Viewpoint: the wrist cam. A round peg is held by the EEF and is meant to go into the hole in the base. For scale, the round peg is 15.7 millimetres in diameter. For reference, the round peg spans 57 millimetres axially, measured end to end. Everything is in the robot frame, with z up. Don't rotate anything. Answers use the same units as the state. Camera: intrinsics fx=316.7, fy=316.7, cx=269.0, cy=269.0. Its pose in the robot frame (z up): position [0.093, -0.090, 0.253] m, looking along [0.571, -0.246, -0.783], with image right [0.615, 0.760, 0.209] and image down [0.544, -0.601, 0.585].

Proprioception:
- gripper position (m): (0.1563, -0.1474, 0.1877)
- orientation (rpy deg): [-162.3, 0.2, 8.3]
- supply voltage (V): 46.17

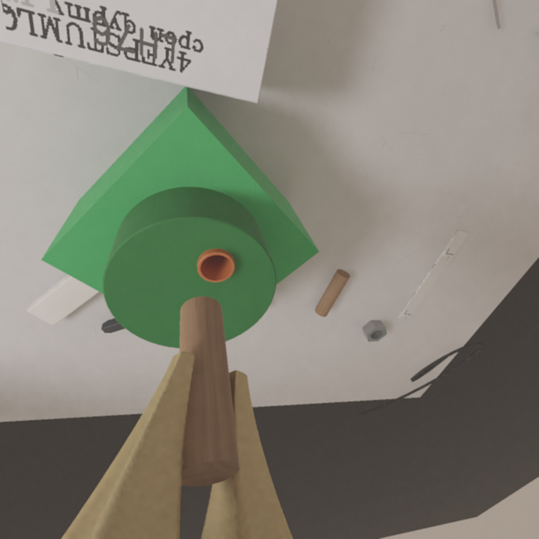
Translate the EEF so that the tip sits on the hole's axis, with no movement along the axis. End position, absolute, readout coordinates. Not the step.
(0.1678, -0.1465, 0.1877)
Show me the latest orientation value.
[-162.3, 0.2, 8.3]
